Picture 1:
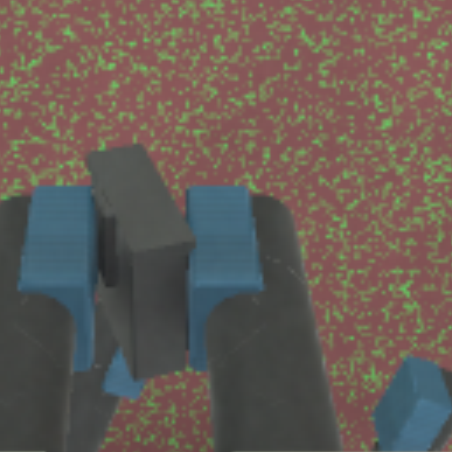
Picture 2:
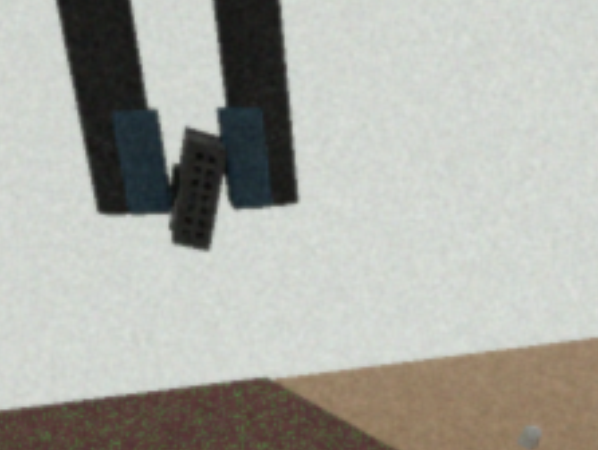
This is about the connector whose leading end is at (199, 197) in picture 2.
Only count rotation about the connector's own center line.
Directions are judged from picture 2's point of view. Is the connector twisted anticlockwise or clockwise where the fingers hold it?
clockwise
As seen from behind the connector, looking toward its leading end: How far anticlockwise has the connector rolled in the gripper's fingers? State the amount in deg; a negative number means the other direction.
18
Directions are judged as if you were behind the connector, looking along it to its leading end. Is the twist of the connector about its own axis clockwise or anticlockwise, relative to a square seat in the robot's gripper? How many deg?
18° anticlockwise
